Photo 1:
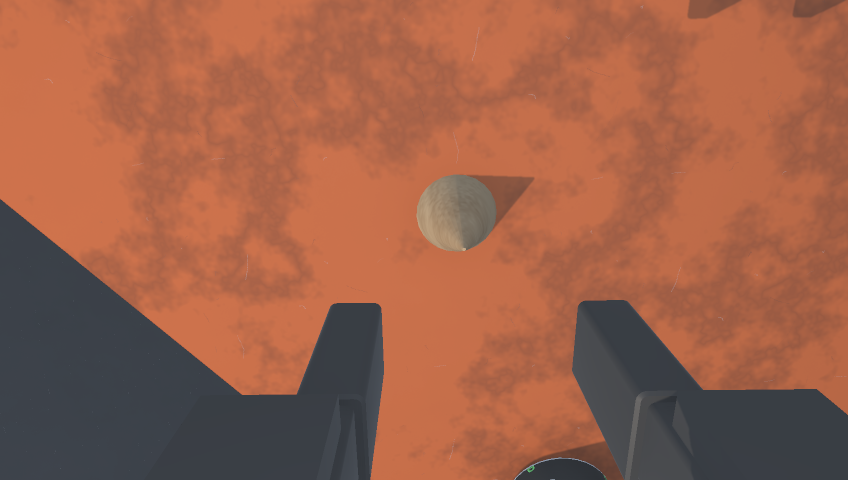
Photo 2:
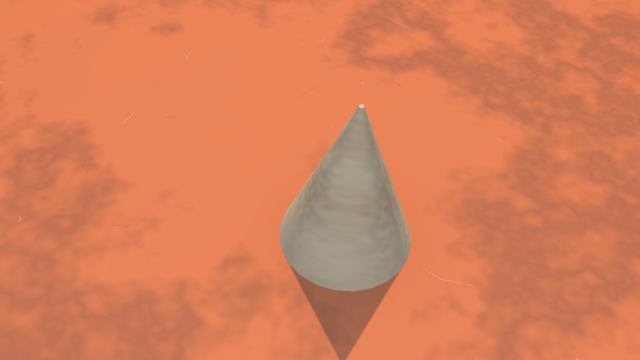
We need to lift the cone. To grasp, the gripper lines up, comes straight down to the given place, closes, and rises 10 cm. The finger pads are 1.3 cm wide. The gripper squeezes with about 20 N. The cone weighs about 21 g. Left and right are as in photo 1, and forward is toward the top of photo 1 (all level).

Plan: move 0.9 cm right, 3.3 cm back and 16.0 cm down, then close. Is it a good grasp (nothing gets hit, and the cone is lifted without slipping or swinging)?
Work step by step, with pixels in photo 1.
Open fingertips: (425, 237) and (499, 237)
Their height above the table: 4.3 cm
Way in: clear.
The fingers overlap it by 1.8 cm from their tips.
Width at the pads: 1.3 cm
Once gripped, the pads press on it about 20° from head-on.
Weight: about 21 g
Center of mass: (458, 221), 0.0 cm horizontally from the middle of where it's gripped
The pads can hold that.
Answer: Yes.
